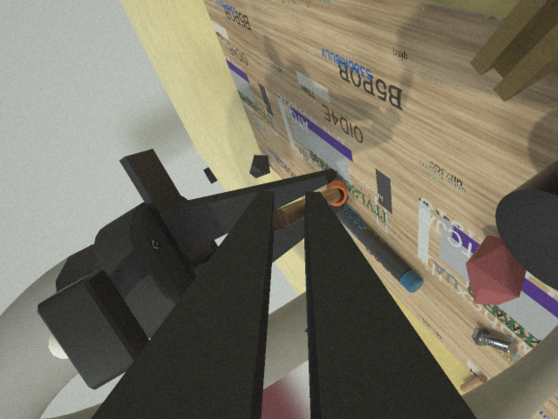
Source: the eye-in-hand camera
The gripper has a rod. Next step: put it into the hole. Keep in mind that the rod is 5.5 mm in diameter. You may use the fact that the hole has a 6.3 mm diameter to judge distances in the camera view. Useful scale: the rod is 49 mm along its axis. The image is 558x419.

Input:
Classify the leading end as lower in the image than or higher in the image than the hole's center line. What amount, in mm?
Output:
higher, 2.5 mm

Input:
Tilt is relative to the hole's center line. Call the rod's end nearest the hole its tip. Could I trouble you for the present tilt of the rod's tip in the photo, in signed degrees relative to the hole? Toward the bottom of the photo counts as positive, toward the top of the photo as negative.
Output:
+2°

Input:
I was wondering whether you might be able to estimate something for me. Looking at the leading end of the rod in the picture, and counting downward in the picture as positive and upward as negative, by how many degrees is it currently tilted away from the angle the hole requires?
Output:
+2°

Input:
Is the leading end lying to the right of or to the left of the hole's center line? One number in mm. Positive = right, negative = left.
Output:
-1.6

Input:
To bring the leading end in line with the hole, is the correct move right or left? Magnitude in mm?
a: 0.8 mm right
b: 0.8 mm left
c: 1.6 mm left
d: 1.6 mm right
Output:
d

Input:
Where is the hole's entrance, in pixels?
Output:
(336, 195)

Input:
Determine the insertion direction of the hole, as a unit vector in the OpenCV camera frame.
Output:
[0.14, -0.22, 0.97]

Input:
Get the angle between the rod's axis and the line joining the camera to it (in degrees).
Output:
19°

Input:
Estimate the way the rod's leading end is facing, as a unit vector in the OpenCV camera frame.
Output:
[0.42, -0.17, 0.89]

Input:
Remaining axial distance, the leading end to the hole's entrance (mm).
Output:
Can't tell exactly from nearly end-on: roughly 0 to 14 mm. A look from the side would help.

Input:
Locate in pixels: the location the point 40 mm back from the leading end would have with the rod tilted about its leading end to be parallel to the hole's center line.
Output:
(334, 220)

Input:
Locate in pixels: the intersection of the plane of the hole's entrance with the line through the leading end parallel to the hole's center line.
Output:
(333, 189)
